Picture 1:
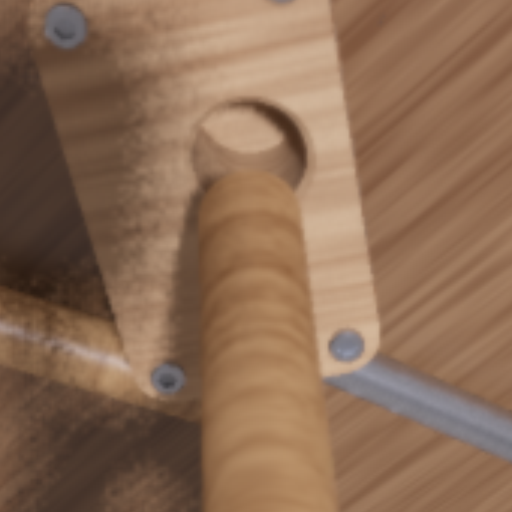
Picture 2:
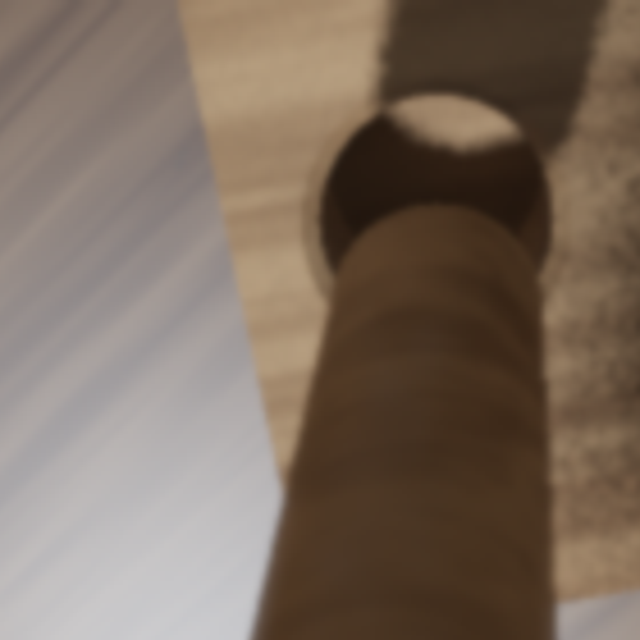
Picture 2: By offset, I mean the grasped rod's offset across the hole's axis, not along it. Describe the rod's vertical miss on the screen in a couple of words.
Too far down
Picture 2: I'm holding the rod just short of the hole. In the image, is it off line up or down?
down
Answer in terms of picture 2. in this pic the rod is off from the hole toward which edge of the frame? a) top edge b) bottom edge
b
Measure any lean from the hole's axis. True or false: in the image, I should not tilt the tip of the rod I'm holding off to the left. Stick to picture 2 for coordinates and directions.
False
